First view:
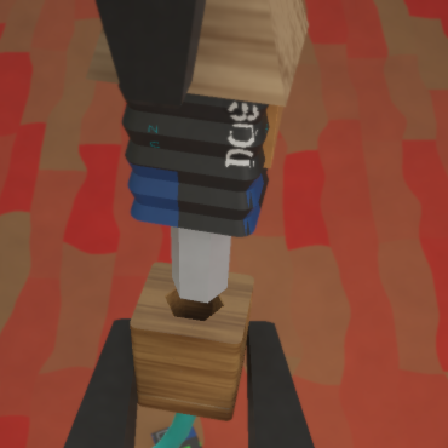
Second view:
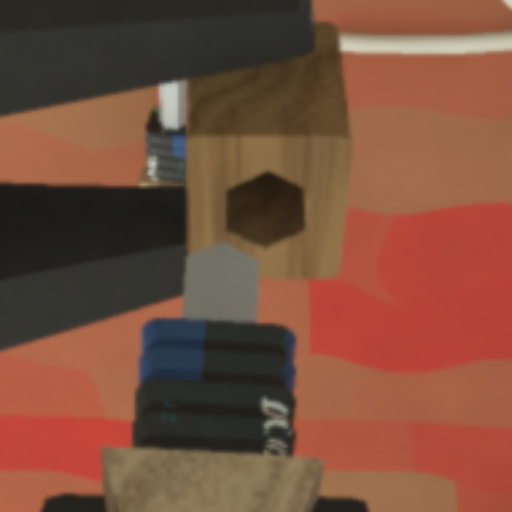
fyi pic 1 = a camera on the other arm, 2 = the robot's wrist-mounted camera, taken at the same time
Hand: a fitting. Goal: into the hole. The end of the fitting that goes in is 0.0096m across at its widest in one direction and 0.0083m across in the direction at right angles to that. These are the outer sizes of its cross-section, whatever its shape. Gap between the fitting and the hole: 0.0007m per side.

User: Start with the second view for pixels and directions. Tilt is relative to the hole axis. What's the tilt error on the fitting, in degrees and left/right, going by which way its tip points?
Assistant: 3° right
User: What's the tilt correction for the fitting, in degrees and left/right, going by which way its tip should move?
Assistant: 3° left
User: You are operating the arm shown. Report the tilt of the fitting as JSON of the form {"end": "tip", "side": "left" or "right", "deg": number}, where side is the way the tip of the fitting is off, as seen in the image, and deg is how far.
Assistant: {"end": "tip", "side": "right", "deg": 3}
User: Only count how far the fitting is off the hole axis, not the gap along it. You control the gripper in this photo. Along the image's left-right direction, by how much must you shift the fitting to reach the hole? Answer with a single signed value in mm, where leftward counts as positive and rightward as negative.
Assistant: -5 mm
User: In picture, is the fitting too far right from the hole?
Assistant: No
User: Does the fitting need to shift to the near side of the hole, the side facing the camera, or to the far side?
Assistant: near
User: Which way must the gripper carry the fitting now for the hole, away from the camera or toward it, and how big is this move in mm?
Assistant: Toward the camera, 2 mm.
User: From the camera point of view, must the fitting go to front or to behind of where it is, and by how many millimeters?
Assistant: To front, 2 mm
